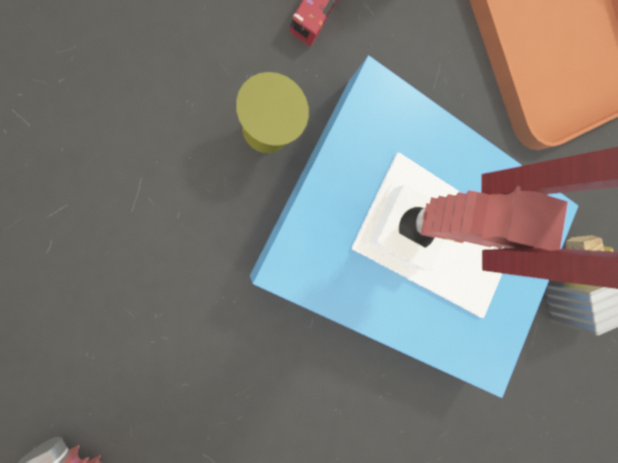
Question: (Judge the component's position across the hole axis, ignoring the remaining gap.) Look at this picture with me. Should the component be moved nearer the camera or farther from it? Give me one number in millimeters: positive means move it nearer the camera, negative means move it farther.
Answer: +1.1 mm
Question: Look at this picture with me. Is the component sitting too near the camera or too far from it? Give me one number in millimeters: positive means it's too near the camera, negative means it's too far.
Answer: -1.1 mm
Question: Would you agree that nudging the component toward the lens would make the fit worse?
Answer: No
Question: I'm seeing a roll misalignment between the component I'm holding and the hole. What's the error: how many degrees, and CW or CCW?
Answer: 16° CCW
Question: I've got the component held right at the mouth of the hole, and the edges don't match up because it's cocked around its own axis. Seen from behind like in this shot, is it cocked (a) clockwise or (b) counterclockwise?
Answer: b
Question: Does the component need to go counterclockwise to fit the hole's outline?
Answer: No
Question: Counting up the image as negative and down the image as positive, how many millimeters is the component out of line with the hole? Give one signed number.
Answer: -2.1 mm
